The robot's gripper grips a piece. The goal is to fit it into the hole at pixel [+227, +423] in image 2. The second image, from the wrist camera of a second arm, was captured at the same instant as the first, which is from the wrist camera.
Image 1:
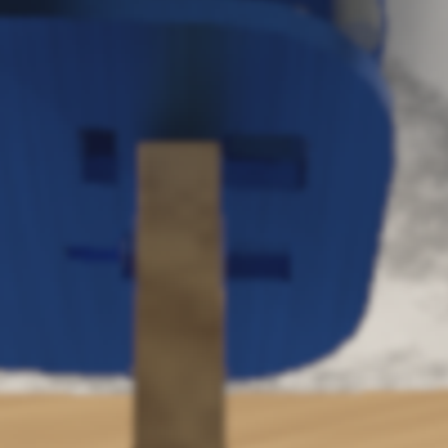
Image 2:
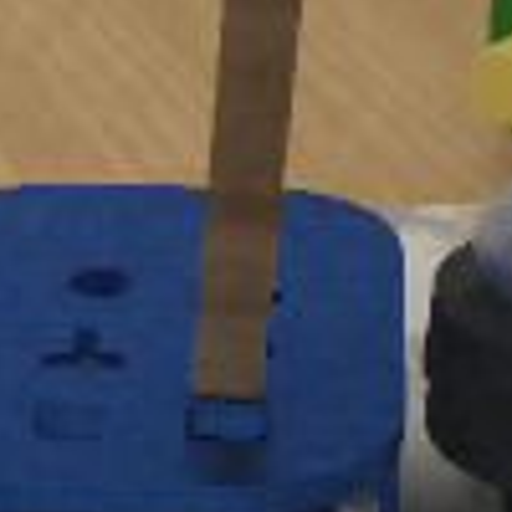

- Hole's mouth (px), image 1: (264, 163)
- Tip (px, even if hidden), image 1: (179, 167)
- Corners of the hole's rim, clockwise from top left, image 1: (221, 132), (311, 135), (305, 192), (220, 189)
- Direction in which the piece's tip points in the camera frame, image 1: [0.00, -0.67, 0.75]
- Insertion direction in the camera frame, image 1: [0.06, -0.73, 0.69]
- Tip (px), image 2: (227, 380)
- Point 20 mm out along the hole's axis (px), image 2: (227, 267)
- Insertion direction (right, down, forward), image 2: [0.02, 0.82, 0.58]
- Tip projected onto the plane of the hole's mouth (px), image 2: (227, 384)
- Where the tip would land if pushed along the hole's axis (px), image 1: (179, 162)
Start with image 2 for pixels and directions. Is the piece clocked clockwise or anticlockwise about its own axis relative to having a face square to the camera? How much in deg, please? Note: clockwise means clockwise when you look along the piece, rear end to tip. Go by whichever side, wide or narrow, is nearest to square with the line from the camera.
Can't tell exactly from this view: somewhere between 17 deg clockwise and 17 deg anticlockwise. I'd look again from closer, or from another side.
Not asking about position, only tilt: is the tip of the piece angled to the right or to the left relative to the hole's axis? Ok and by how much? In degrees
Left, 5 deg
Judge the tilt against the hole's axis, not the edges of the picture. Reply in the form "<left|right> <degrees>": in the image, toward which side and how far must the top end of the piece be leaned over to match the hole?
left 5
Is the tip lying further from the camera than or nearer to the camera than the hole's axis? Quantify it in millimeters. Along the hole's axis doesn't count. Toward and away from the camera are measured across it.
Further, 9.5 mm
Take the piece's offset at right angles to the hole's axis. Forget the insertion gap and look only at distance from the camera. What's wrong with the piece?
Too far from the camera.
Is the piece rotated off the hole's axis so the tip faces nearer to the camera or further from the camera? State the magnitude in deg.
Further, 3 deg
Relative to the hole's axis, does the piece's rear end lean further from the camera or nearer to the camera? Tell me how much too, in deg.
Nearer, 3 deg
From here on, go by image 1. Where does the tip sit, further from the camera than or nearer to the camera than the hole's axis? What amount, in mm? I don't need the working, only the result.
Further, 0.6 mm
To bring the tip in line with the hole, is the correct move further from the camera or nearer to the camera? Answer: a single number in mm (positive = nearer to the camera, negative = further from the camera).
+0.6
